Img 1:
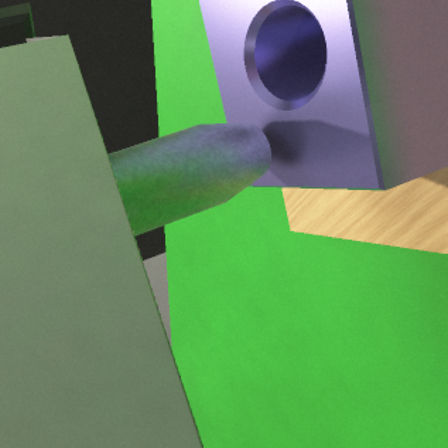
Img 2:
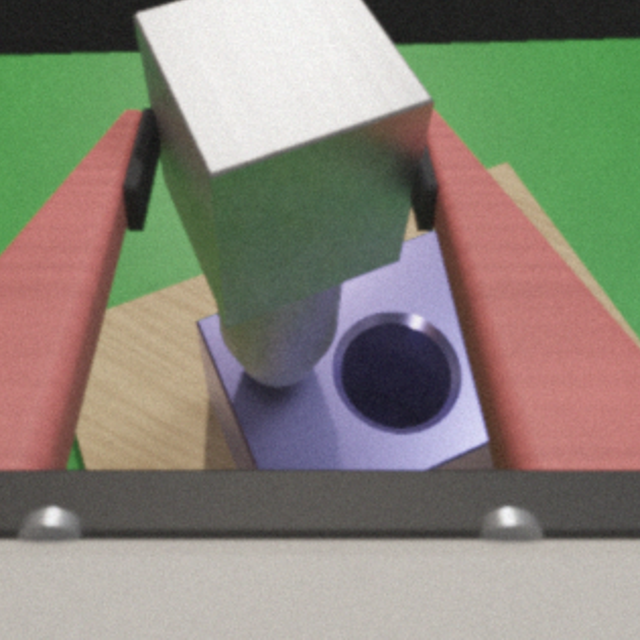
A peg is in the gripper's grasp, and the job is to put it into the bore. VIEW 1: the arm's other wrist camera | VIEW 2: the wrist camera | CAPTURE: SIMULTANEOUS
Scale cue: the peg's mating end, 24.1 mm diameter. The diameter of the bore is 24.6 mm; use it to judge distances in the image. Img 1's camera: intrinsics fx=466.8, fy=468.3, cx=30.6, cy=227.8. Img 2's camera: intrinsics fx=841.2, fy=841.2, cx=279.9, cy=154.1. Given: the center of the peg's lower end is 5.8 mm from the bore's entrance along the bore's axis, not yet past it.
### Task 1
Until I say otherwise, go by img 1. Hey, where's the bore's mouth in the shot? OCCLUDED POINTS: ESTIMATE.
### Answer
(281, 57)
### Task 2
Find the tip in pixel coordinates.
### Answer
(250, 150)
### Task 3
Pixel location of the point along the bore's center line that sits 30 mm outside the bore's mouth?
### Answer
(182, 87)
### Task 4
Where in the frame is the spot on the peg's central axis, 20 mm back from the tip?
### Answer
(191, 170)
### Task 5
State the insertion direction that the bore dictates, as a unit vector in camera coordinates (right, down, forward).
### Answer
[0.93, -0.32, 0.18]
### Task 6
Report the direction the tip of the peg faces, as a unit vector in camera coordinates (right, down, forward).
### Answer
[0.93, -0.32, 0.18]
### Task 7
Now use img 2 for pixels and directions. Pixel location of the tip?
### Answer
(278, 349)
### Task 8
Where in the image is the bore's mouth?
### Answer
(396, 370)
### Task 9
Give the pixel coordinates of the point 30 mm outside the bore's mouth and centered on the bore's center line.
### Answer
(414, 306)
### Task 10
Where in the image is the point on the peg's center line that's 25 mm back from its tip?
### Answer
(278, 293)
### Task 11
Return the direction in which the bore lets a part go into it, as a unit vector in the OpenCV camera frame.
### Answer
[0.00, 0.61, 0.79]
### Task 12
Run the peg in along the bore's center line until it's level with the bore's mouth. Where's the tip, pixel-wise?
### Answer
(278, 360)
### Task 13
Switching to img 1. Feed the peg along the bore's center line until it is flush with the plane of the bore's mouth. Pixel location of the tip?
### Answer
(266, 144)
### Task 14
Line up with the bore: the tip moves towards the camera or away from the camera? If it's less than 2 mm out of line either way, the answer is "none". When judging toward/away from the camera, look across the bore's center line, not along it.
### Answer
Towards
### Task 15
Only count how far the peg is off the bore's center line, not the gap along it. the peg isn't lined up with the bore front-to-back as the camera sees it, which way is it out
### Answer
back, away from the camera
